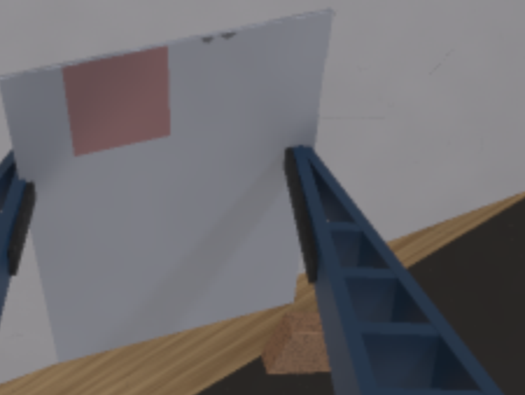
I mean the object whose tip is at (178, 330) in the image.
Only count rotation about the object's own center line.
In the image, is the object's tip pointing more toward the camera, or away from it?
away

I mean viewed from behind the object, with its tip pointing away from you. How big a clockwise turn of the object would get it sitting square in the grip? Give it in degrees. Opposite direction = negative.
16

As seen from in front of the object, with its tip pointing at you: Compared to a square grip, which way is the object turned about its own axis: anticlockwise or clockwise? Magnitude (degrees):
16 degrees clockwise

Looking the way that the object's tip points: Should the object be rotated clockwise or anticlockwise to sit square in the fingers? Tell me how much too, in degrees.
16 degrees clockwise
